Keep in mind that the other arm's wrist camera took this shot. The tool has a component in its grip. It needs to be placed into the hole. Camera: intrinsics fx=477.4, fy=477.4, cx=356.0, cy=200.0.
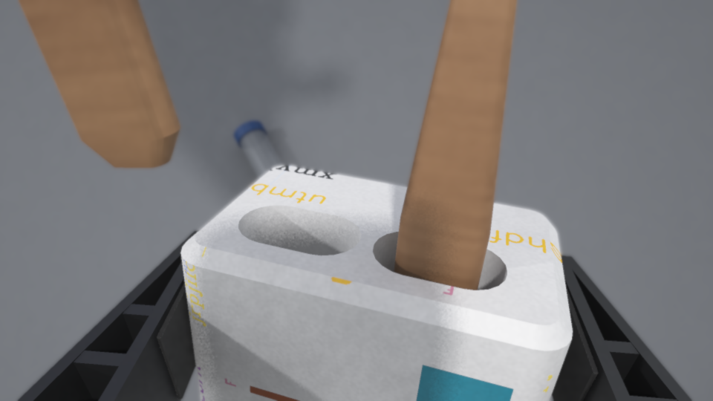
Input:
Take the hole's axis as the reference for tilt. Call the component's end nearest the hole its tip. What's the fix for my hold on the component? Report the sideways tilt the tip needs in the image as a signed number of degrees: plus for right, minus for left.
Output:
-11°
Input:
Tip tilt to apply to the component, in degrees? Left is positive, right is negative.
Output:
+11°
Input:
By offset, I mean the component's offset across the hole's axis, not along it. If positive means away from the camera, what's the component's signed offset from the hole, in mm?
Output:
-8.4 mm
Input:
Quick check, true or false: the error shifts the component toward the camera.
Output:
True
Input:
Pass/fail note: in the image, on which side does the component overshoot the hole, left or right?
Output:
Left
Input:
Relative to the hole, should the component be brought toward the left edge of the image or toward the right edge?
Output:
It should be brought toward the right edge.
